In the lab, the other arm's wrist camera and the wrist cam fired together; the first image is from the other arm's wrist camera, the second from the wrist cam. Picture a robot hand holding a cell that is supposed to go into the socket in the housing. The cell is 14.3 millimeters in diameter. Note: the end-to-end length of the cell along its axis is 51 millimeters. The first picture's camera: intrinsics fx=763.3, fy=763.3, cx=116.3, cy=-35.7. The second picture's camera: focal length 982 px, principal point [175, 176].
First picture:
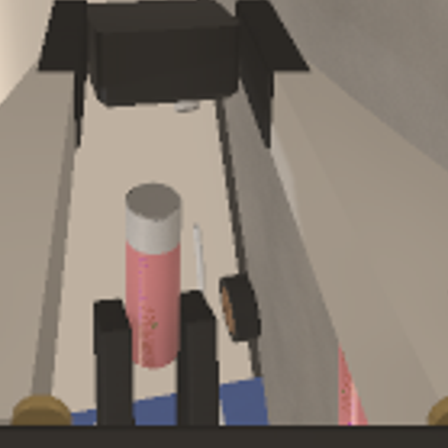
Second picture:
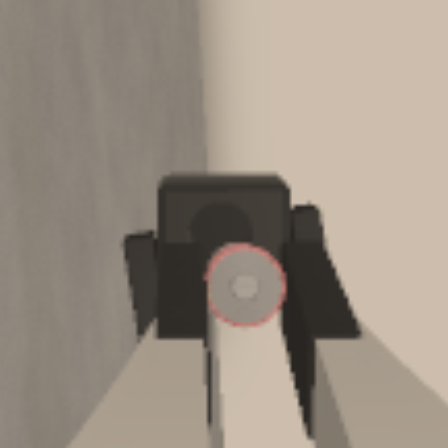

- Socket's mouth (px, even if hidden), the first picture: [162, 86]
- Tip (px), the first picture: [153, 199]
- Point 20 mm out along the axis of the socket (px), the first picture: [162, 160]
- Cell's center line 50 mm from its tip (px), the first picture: [152, 347]
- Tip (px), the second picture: [238, 274]
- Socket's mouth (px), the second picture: [221, 234]
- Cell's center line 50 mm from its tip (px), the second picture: [245, 286]
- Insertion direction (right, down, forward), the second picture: [0.01, -0.12, 0.99]
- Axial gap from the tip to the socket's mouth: 28.4 mm
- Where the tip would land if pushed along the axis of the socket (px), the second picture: [233, 250]
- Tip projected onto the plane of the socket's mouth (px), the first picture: [153, 93]

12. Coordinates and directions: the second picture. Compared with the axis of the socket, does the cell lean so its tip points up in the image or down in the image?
Down

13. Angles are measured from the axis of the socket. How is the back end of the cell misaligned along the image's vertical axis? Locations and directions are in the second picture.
Tilted up

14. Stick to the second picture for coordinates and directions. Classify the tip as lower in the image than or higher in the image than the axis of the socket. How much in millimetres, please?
Lower, 4.0 mm

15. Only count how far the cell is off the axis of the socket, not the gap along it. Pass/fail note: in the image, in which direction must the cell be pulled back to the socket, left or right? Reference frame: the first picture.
Right
